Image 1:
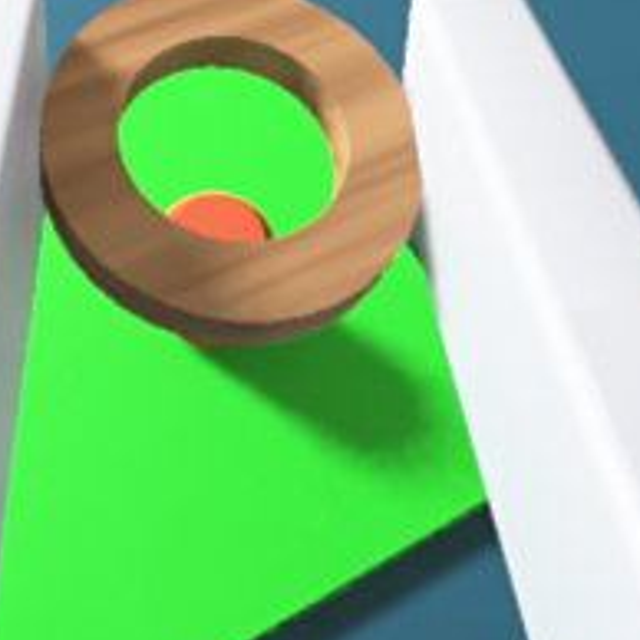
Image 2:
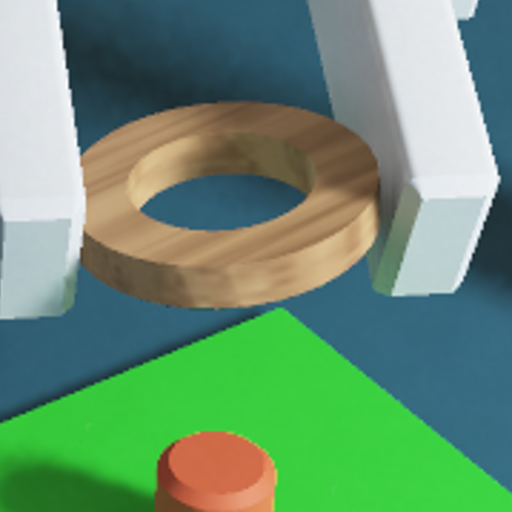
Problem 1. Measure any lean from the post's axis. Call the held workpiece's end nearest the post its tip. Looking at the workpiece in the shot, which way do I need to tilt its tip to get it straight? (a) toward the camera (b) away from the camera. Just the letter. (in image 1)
a
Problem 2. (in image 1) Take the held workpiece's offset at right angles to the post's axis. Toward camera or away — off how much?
8.1 mm toward the camera.
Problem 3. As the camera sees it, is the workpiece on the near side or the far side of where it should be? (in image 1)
the near side
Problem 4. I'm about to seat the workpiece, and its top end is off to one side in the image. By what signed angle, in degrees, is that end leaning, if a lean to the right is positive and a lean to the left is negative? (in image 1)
7°
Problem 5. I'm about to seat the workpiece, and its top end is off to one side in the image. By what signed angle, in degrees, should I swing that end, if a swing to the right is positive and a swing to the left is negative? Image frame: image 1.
-7°
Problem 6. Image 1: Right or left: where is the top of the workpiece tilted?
right
